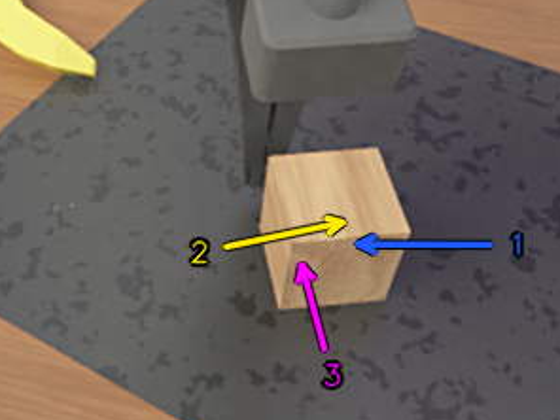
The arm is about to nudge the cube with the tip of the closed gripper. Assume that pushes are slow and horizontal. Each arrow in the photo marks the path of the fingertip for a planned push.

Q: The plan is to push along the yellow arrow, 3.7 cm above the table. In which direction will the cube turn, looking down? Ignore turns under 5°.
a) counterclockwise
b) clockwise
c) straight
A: a
